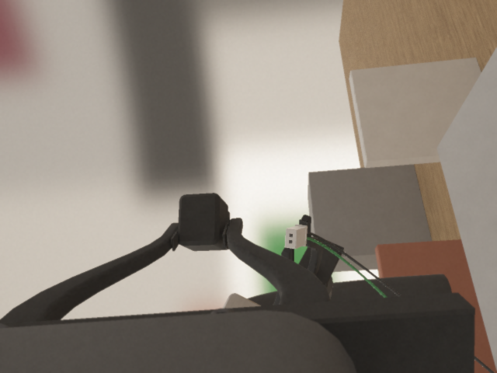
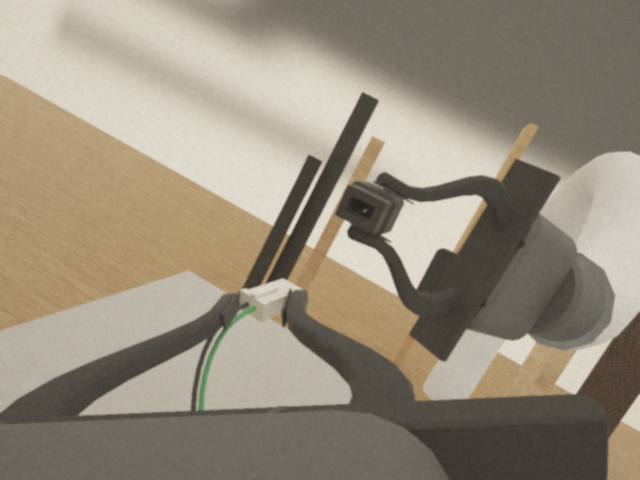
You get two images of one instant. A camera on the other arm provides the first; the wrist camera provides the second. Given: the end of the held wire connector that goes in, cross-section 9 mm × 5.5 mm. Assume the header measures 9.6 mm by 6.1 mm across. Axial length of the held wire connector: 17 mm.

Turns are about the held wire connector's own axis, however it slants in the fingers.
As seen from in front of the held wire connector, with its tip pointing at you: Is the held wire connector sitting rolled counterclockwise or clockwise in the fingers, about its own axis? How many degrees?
Counterclockwise, 16°

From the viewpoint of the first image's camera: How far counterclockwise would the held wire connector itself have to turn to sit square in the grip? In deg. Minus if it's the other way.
-16

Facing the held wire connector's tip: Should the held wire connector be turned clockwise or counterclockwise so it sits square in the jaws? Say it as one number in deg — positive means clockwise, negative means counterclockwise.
16

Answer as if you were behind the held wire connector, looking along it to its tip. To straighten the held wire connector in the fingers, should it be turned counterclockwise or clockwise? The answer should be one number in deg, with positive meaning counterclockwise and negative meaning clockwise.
16
